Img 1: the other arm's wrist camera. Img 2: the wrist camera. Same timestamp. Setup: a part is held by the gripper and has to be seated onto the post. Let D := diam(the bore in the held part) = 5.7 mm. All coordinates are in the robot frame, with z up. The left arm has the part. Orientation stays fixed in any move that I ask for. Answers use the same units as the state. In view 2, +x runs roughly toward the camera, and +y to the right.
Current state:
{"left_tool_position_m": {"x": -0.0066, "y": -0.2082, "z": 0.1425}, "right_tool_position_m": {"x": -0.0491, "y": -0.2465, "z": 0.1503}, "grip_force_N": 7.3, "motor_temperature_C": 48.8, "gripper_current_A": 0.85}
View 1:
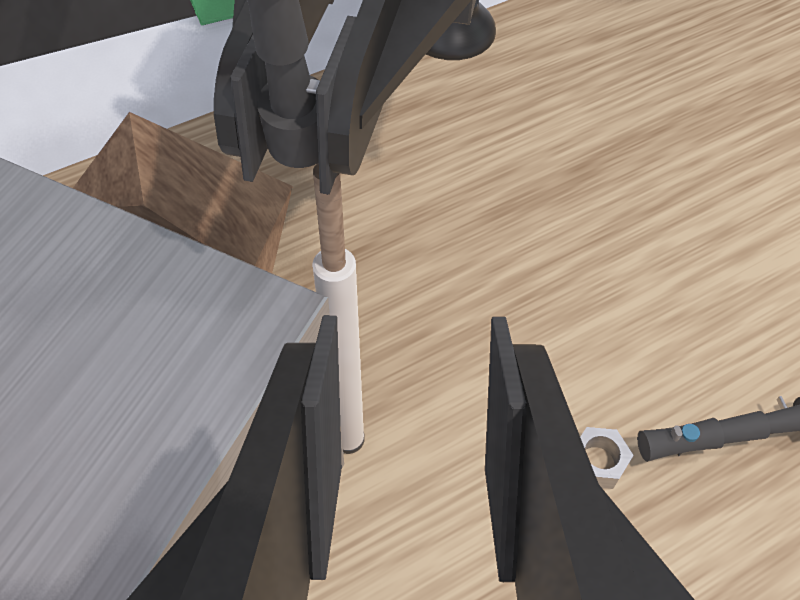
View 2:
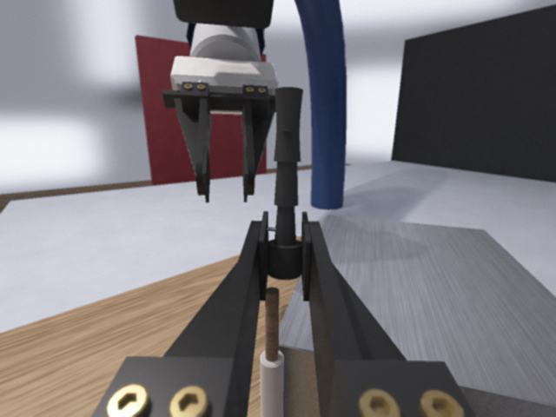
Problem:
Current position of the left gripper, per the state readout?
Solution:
{"x": -0.0066, "y": -0.2082, "z": 0.1425}

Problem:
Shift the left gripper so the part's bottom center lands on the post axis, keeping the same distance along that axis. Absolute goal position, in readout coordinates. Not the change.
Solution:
{"x": -0.0059, "y": -0.2126, "z": 0.1425}
